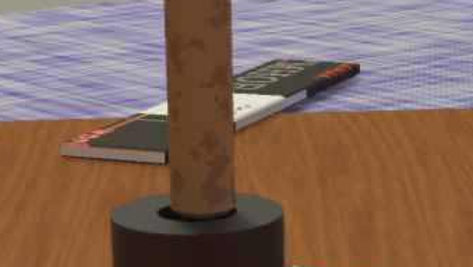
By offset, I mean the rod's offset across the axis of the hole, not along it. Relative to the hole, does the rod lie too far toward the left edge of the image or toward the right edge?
It lies too far toward the right edge.
